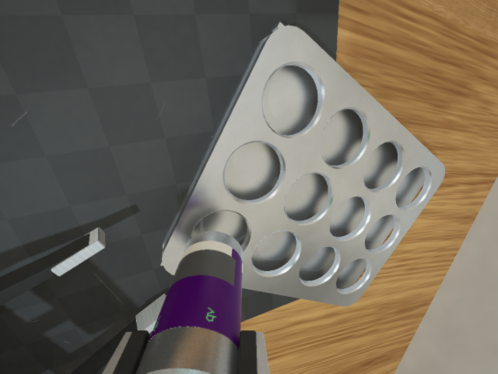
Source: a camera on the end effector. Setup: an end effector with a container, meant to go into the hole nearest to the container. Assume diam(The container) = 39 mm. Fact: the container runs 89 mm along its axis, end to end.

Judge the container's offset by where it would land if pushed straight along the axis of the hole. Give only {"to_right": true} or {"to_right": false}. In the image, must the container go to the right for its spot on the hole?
{"to_right": true}
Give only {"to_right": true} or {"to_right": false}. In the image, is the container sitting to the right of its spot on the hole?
{"to_right": false}
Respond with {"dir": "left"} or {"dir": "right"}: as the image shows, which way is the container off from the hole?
{"dir": "left"}
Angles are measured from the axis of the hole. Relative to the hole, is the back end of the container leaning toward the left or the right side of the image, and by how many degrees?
Toward the left side, 19 degrees
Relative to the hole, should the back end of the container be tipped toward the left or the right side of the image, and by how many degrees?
Toward the right side, 19 degrees
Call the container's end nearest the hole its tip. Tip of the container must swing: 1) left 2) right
1
